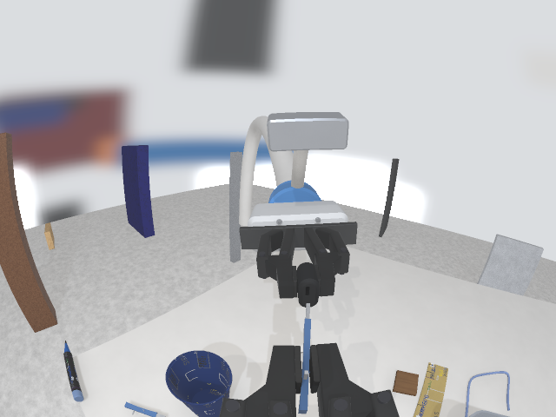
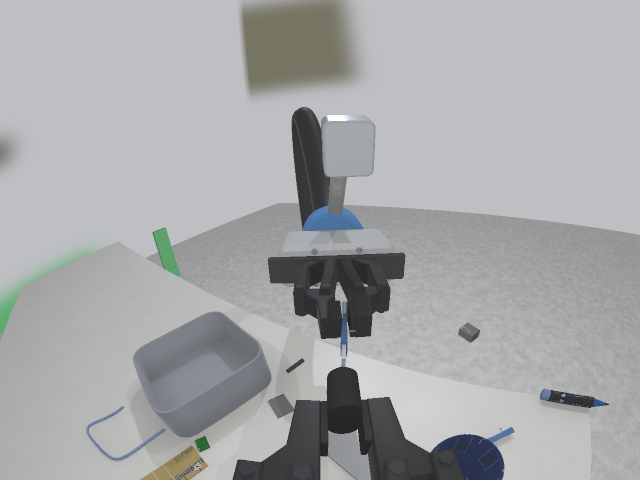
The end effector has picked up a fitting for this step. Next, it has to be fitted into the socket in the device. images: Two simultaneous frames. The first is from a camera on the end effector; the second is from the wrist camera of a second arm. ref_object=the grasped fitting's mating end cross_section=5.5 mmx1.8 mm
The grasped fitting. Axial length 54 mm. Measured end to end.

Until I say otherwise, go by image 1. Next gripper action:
Swing the fitting's tail end 7° to the right and 9° nearer to the camera, pivoting on its tip. Turn it 2° anticlockwise, as seen from its tail end. Shift the fitting 0.8 mm to the right and 3.0 mm nearer to the camera. Then slide it straight in.
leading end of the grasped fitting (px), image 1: (307, 306)
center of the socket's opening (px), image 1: (307, 291)
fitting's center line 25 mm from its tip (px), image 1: (306, 349)
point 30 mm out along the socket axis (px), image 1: (313, 333)
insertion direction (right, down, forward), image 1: [0.02, -0.30, 0.95]
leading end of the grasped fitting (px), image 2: (343, 363)
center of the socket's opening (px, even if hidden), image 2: (344, 374)
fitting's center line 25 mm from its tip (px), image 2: (344, 332)
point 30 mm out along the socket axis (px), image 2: (339, 325)
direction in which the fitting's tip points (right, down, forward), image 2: [-0.10, 0.19, -0.98]
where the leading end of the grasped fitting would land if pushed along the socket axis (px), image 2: (344, 379)
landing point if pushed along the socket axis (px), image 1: (306, 295)
